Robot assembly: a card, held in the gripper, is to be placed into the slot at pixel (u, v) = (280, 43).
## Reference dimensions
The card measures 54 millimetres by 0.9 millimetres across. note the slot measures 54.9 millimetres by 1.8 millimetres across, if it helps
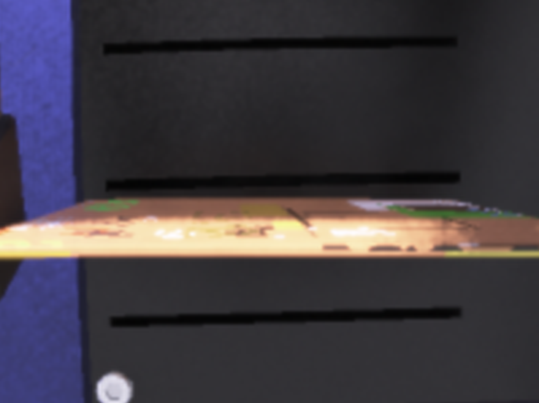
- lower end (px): (271, 201)
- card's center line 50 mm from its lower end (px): (292, 221)
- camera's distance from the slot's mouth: 17.1 cm
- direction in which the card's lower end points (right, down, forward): [-0.09, -0.13, 0.99]
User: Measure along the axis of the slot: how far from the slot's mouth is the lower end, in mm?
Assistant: Unclear from nearly end-on: roughly 0 to 14 mm. A side view would help.
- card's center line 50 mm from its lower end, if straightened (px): (274, 212)
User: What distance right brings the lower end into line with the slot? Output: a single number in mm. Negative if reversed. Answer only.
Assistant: 1.4
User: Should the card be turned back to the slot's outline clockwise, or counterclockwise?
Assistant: counterclockwise
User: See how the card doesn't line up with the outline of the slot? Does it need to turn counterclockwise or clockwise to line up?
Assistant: counterclockwise
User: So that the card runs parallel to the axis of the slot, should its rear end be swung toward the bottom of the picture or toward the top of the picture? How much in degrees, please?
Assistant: up, 1°
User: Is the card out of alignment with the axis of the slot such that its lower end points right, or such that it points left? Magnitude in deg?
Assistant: left, 2°
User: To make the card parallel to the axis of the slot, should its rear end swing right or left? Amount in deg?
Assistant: left, 2°
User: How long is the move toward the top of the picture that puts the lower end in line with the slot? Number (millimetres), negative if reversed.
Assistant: 24.4
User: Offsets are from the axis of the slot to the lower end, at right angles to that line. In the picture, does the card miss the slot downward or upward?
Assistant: It misses downward in the picture.
